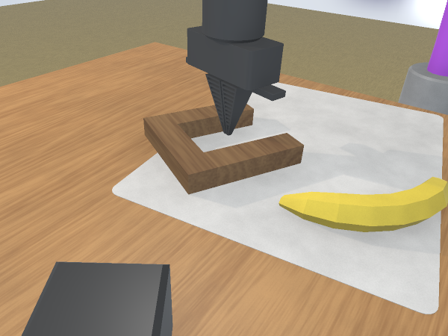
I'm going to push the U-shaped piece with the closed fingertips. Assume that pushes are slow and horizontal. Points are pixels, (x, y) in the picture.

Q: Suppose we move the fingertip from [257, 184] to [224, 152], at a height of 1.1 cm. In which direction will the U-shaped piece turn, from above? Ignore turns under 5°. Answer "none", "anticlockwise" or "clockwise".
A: none
